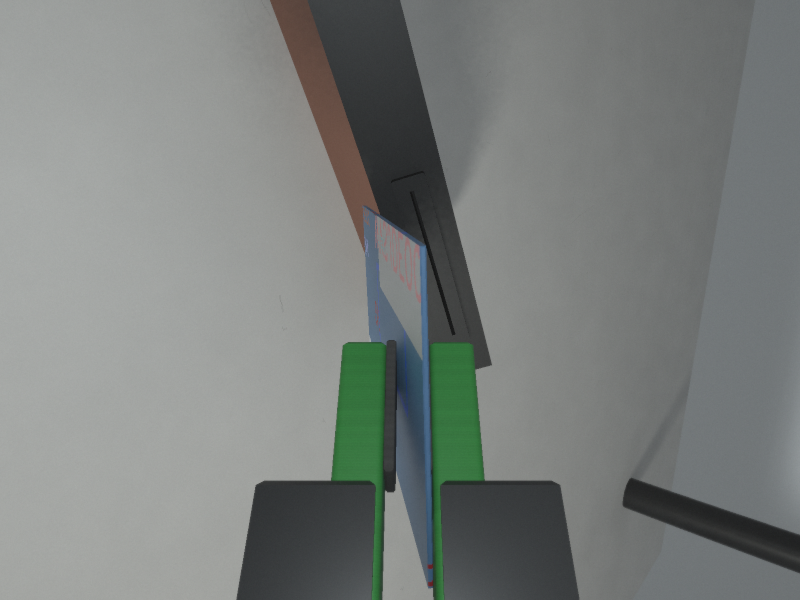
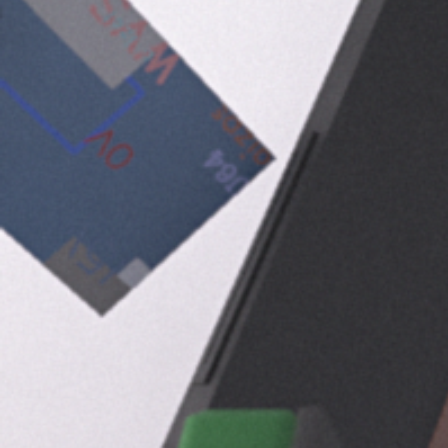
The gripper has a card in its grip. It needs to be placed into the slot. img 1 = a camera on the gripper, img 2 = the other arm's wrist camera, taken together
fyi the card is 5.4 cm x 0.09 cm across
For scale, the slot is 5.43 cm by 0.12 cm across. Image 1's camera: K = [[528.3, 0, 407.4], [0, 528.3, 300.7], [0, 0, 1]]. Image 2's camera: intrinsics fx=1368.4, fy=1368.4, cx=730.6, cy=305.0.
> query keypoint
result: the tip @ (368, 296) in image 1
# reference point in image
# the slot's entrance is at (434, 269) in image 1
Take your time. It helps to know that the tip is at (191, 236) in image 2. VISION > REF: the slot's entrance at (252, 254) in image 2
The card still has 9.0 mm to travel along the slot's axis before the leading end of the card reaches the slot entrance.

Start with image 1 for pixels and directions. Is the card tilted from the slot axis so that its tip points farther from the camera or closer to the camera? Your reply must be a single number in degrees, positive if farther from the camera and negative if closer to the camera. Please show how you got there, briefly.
Tip at (368, 296)
50 mm back along its center line: (392, 351)
If it were straight, that would be at (374, 418)
The difference has a component of 54.9 px closer to the camera
At about 3.48 px/mm, that's 54.9 / 3.48 = 15.8 mm
Its back end leans asin(15.8 / 50) = 18° that way, so its tip points farther from the camera
Final answer: 18
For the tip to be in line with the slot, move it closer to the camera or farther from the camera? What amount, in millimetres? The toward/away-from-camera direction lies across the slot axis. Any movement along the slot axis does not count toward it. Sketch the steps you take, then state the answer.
Image 1: tip at (368, 296), slot at (434, 269)
Image 2: tip at (191, 236), slot at (252, 254)
Let g be the gap along the axis, d the offset away from image 1's camera, and s the offset to the right in image 1
s ≈ -21.2 mm
In image 1 it looks 2.8 mm out along the axis: 0.51 g + 0.85 d + 0.11 s = 2.8
In image 2 it looks 14.0 mm out along the axis: 0.97 g - 0.02 d - 0.25 s = 14.0
Solving: g = 9.0 mm, d = 0.6 mm
Final answer: Closer, 0.6 mm
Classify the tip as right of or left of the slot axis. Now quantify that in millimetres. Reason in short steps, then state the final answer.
Tip at (368, 296), slot at (434, 269)
Gap along the axis ≈ 9.0 mm
Pushed straight in, it lands at (367, 281)
Its miss has a component of 67.7 px left
Scale that way ≈ 3.19 px/mm
Offset = 67.7 / 3.19 = 21.2 mm
Final answer: Left, 21.2 mm
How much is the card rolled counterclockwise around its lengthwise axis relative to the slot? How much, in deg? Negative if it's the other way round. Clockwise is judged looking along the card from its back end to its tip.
-17
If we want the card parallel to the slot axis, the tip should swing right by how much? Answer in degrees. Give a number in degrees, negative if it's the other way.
7
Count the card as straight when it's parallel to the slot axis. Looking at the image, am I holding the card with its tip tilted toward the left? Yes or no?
Yes
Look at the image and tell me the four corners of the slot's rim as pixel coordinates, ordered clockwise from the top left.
(410, 195), (414, 193), (454, 332), (451, 333)
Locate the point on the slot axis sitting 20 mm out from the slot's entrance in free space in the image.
(443, 304)
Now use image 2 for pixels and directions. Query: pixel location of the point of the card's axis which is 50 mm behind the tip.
(24, 74)
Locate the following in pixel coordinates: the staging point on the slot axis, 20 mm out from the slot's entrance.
(167, 214)
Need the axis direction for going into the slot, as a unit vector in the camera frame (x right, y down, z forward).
[0.74, 0.41, 0.54]
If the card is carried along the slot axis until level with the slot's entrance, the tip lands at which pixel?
(227, 253)
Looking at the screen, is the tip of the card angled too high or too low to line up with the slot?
Too low
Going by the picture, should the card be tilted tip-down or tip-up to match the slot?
tip-up
